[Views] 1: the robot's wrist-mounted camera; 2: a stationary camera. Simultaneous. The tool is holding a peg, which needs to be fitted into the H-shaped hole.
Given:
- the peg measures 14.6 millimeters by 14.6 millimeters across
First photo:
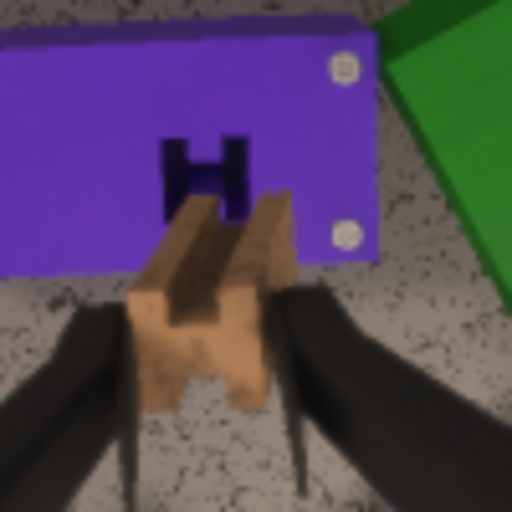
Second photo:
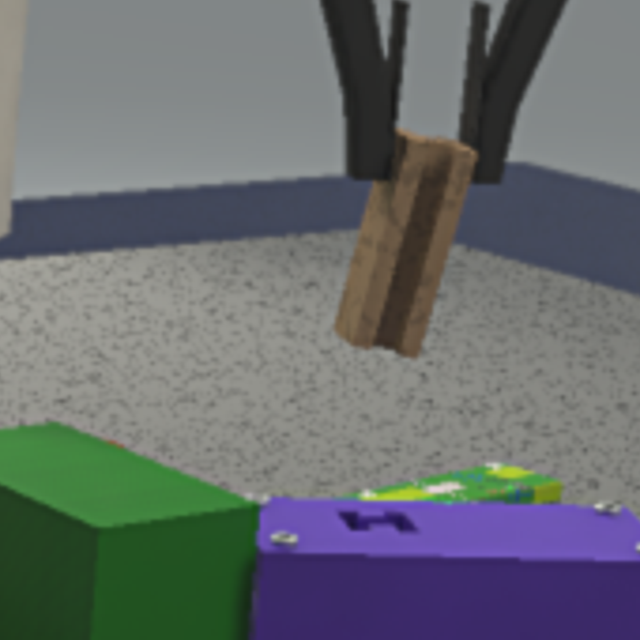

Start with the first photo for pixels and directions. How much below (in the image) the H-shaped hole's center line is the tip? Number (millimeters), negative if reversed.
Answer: 0.1
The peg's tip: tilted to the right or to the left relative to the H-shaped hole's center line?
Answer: Right
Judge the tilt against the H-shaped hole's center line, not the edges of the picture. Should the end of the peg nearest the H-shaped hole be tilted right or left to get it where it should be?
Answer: left
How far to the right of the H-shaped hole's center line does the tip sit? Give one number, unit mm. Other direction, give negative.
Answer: 4.6
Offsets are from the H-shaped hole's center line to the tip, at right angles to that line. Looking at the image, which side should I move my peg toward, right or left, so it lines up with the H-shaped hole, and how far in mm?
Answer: Left, 4.6 mm
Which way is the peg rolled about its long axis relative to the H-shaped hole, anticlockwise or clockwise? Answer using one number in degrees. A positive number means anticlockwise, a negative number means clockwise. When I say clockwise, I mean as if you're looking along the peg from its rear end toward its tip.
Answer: 3
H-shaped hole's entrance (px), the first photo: [206, 180]
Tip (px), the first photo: [244, 242]
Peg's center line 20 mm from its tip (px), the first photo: [225, 285]
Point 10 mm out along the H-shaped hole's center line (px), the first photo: [207, 194]
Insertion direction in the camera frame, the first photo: [-0.02, -0.32, 0.95]
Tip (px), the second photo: [374, 344]
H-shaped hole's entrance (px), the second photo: [378, 520]
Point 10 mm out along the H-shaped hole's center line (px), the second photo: [383, 475]
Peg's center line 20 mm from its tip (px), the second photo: [401, 251]
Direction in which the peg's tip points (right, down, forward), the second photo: [-0.21, 0.93, 0.30]
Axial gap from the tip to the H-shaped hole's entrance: 38.1 mm
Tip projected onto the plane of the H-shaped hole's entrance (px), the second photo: [356, 520]
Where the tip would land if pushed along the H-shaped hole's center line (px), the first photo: [233, 180]
